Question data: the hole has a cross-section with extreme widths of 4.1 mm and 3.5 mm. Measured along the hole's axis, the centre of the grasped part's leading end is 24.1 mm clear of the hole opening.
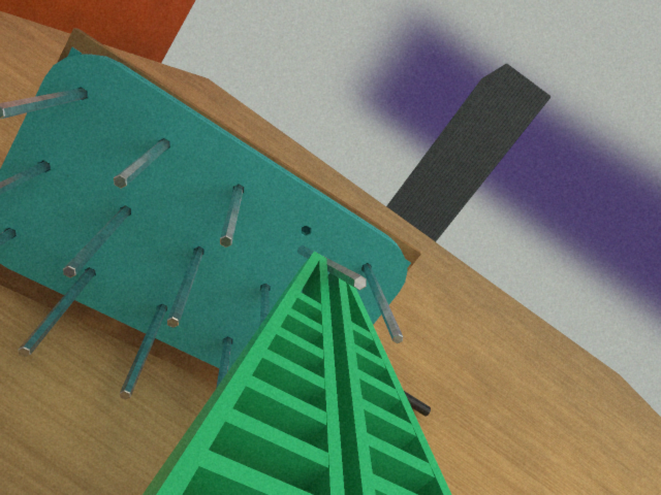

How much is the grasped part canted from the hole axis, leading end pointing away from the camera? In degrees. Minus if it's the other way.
12.9
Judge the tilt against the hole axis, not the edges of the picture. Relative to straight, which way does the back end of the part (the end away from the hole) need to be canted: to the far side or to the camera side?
Far side
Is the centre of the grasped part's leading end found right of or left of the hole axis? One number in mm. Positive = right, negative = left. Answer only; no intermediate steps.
-2.4
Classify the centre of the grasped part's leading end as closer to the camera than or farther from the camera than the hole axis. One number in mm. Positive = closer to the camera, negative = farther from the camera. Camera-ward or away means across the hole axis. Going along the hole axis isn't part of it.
2.7
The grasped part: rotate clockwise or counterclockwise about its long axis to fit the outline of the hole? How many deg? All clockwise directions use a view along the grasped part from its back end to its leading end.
Unclear from this view: somewhere between 19.0° clockwise and 10.0° counterclockwise. A closer look or another angle would help.
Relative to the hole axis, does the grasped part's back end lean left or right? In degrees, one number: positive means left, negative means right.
-12.2
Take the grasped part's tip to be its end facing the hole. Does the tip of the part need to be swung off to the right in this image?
Yes.
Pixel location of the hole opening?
(305, 230)
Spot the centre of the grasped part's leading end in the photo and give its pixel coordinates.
(301, 250)
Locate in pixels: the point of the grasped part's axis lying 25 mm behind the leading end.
(323, 262)
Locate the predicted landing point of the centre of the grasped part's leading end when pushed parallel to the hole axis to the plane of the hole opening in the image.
(298, 225)
